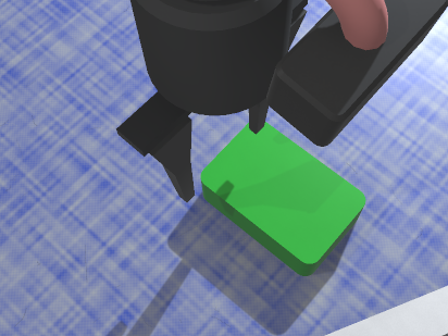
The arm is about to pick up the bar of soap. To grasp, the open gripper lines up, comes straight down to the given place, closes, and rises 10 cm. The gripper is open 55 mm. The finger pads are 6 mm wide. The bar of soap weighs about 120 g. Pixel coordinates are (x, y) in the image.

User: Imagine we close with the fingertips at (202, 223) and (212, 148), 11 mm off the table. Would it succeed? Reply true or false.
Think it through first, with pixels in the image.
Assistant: Way in: clear.
The fingers overlap it by 16 mm from their tips.
They meet a corner or a slope.
That's too steep for friction to hold.
Answer: false
